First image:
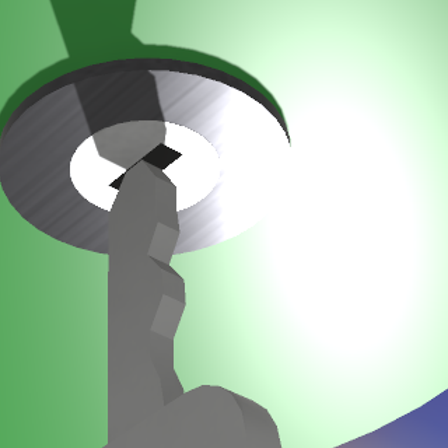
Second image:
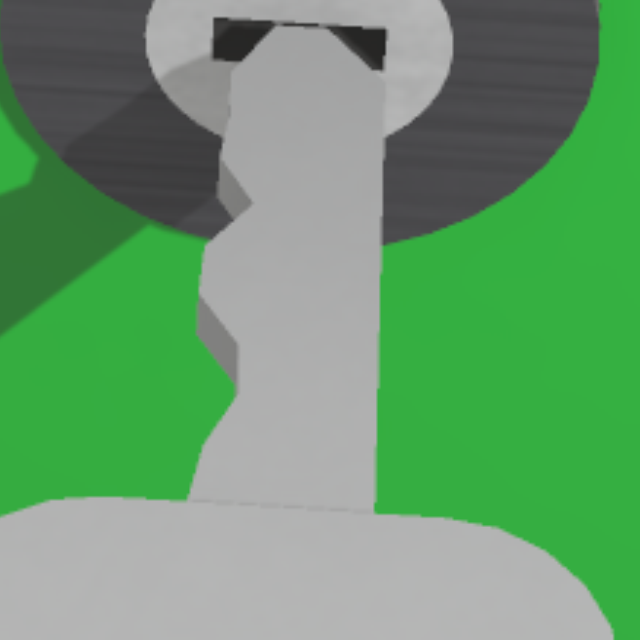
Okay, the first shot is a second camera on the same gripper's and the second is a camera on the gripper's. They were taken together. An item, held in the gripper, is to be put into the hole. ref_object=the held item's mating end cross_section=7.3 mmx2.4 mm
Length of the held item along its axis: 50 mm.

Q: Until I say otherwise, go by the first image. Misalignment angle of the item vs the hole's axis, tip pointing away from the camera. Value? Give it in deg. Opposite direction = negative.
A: -0.1
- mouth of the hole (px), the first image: x=145, y=169
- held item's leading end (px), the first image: x=144, y=171
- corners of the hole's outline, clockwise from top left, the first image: x=107, y=184, x=161, y=142, x=183, y=153, x=130, y=196
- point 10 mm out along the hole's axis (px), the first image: x=146, y=263
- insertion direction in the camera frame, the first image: [-0.03, -0.68, 0.73]
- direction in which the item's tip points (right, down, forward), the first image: [-0.03, -0.68, 0.73]
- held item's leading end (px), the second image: x=300, y=46
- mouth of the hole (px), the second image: x=299, y=43
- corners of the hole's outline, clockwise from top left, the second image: x=213, y=16, x=387, y=27, x=383, y=71, x=211, y=59
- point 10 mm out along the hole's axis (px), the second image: x=289, y=217
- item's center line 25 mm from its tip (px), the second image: x=273, y=525
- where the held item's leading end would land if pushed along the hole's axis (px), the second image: x=300, y=44
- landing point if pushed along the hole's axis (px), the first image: x=144, y=169
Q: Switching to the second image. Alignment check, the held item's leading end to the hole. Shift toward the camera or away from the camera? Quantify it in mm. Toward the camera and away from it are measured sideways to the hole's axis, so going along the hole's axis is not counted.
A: 0.0 mm
